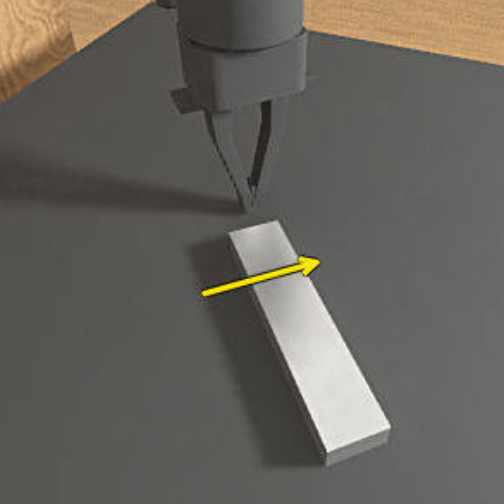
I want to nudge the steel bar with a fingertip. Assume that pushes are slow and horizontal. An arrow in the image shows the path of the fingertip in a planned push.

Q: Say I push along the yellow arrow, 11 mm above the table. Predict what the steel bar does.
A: It slides, and turns clockwise by about 35° (seen from above).
